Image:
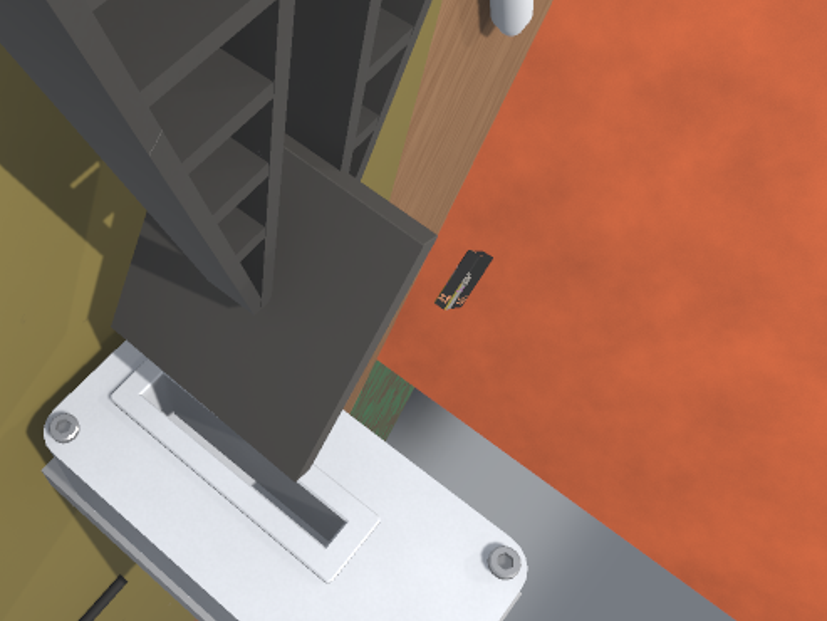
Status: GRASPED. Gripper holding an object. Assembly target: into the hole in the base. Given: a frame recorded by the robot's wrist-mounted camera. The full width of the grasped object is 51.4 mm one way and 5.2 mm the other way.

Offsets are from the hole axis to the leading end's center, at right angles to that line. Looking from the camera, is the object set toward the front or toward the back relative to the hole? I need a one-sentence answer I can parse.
It is set toward the back.
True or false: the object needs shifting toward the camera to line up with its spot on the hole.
True
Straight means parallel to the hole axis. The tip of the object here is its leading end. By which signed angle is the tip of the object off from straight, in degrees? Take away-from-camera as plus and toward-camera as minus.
-17.2°
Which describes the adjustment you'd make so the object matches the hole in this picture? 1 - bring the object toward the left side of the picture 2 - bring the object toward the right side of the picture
2
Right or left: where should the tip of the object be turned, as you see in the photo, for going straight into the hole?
right
